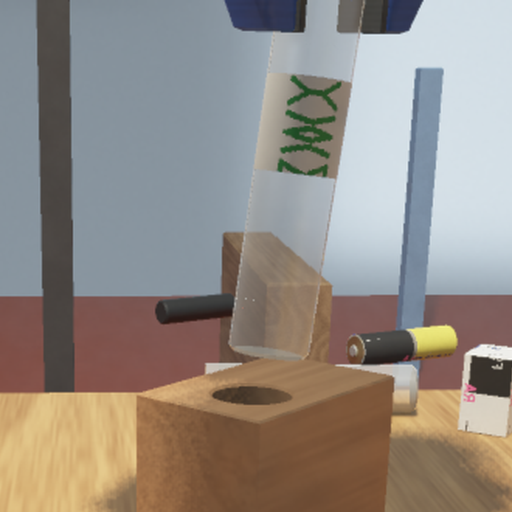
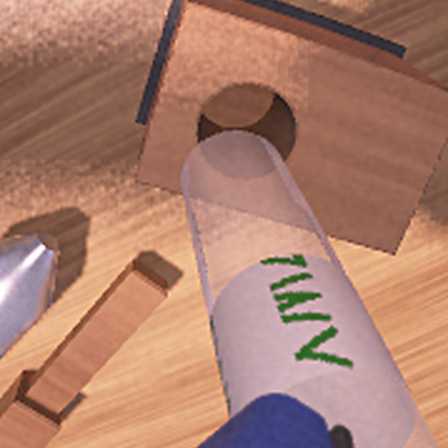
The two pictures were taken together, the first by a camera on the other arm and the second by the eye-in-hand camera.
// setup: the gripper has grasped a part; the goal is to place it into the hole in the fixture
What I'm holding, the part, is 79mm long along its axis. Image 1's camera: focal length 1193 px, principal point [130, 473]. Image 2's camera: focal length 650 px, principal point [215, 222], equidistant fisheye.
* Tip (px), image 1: [267, 353]
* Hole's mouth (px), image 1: [251, 393]
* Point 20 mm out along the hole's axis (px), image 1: [255, 307]
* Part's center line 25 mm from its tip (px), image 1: [285, 240]
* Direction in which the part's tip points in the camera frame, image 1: [-0.12, 0.96, 0.26]
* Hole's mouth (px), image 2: [247, 133]
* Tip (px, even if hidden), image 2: [232, 177]
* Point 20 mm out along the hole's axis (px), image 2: [257, 171]
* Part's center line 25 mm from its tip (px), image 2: [261, 254]
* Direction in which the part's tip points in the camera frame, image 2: [-0.14, -0.49, 0.86]
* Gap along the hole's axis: 10.7 mm
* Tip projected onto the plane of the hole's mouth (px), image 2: [228, 157]
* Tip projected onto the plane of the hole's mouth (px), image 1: [266, 399]
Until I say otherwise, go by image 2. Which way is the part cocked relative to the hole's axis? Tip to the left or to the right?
Left
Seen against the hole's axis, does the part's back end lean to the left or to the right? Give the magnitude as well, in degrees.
5° right
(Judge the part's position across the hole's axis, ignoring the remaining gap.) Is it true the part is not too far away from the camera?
No
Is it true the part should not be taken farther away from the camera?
Yes
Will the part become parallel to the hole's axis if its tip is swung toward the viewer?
No
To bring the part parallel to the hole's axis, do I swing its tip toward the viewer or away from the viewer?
Away
